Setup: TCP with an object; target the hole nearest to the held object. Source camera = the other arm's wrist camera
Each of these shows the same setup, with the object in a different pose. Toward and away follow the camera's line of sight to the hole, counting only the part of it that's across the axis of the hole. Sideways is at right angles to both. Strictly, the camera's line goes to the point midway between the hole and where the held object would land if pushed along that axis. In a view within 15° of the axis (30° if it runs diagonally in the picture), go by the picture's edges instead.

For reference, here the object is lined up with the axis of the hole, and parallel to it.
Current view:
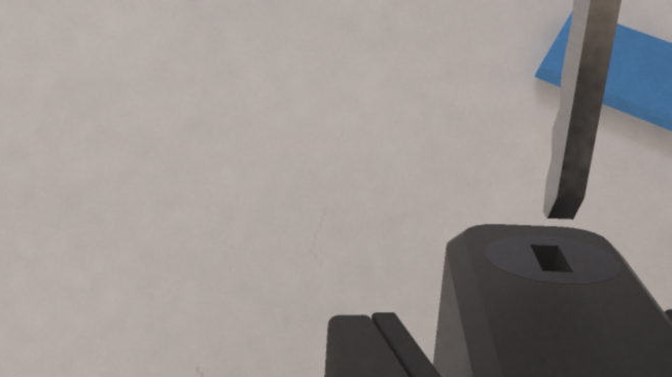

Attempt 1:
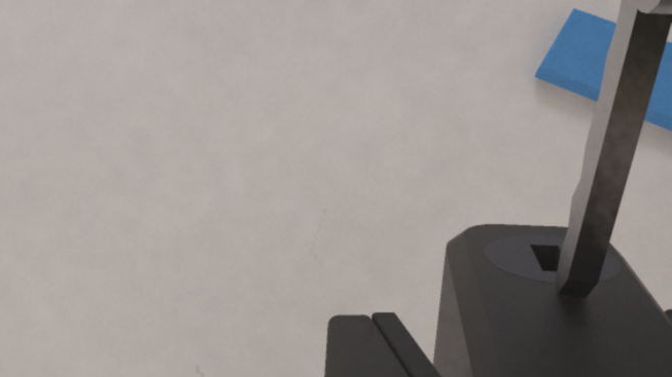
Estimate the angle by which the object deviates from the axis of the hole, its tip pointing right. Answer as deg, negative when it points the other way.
-3
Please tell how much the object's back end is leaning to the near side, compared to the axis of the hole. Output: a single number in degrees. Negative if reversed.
6
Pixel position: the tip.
[570, 290]
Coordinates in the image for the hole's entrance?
[550, 258]
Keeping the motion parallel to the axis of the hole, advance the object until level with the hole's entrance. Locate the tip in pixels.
[569, 293]

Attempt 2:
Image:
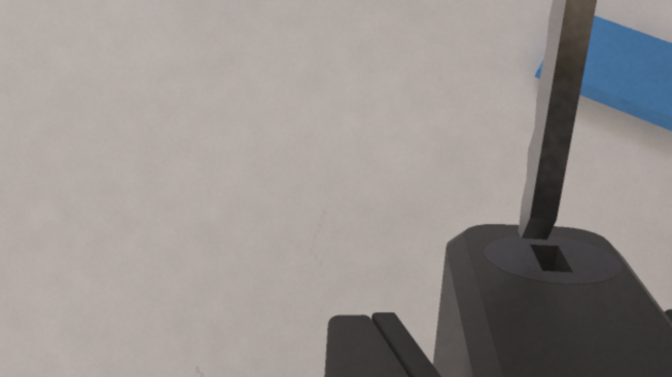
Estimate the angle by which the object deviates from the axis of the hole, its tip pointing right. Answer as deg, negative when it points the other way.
0
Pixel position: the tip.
[532, 235]
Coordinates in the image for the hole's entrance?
[550, 258]
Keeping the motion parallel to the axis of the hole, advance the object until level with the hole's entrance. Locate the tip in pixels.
[528, 258]

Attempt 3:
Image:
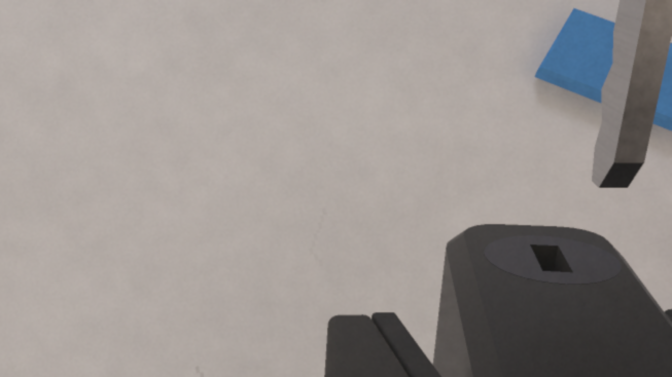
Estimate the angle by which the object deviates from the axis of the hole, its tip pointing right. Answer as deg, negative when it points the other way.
0
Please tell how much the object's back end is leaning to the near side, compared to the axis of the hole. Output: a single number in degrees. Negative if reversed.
0
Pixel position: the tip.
[609, 184]
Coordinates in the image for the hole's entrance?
[550, 258]
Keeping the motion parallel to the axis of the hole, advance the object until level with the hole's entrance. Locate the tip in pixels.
[590, 278]

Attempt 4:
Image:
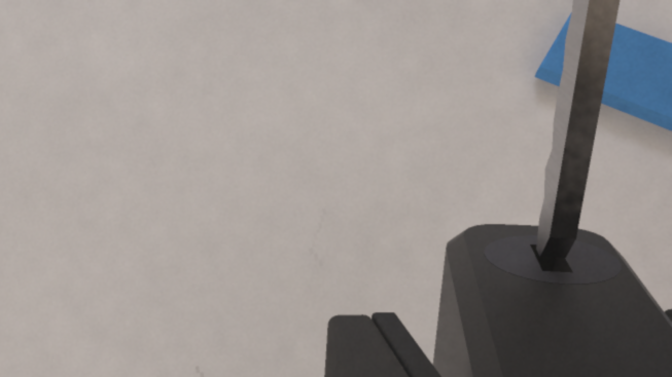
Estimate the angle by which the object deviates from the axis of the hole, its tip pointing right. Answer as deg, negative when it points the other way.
0
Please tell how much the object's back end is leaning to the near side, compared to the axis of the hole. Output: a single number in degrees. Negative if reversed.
0
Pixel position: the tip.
[550, 253]
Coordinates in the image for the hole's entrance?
[550, 258]
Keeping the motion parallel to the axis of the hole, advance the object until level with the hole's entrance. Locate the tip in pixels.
[550, 257]

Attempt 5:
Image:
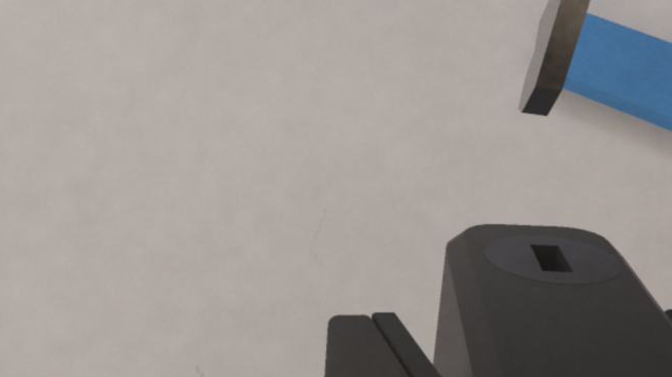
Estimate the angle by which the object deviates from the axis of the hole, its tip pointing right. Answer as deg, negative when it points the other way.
-8
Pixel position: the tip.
[532, 112]
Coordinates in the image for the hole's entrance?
[550, 258]
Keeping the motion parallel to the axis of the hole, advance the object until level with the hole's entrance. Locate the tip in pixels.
[512, 246]
